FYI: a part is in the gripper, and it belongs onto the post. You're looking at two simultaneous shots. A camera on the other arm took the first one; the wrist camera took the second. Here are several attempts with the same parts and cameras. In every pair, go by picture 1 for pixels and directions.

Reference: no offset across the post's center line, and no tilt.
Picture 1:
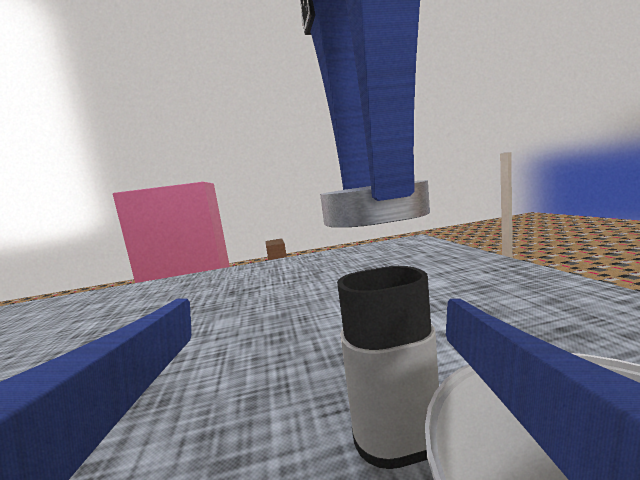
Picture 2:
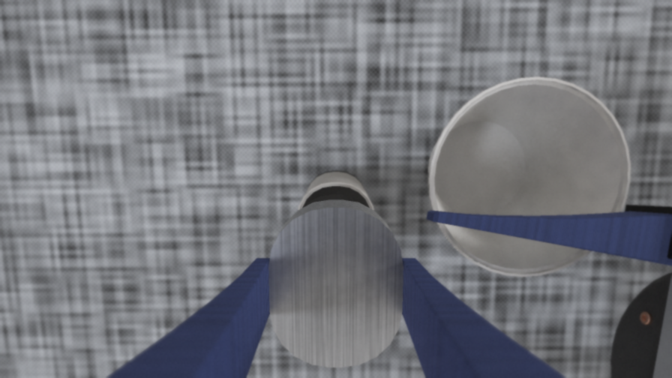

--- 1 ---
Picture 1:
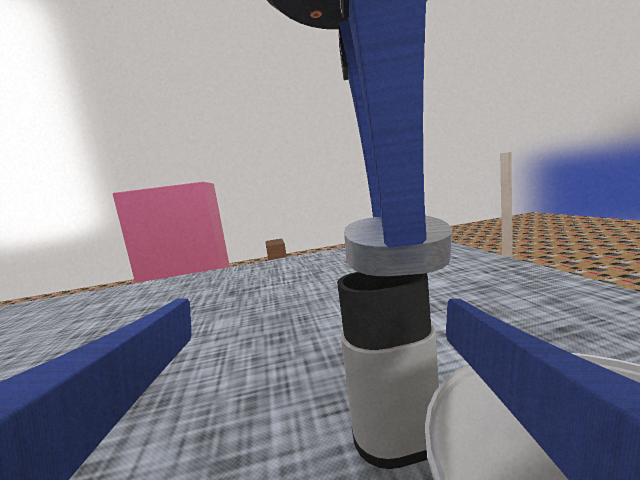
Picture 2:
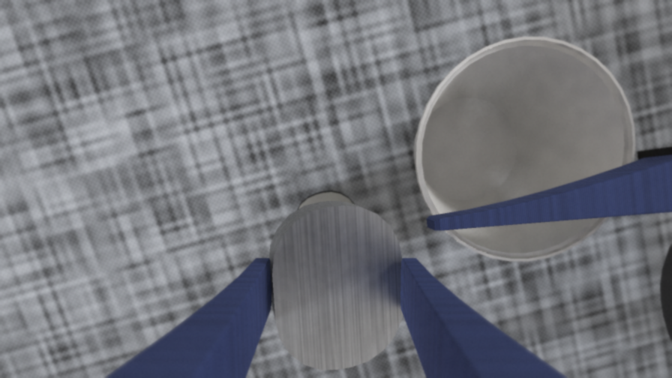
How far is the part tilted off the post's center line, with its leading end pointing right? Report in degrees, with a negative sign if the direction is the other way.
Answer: -4
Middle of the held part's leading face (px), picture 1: (396, 256)
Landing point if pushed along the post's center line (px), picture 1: (397, 274)
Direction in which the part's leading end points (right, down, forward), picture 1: [0.10, 0.92, 0.38]
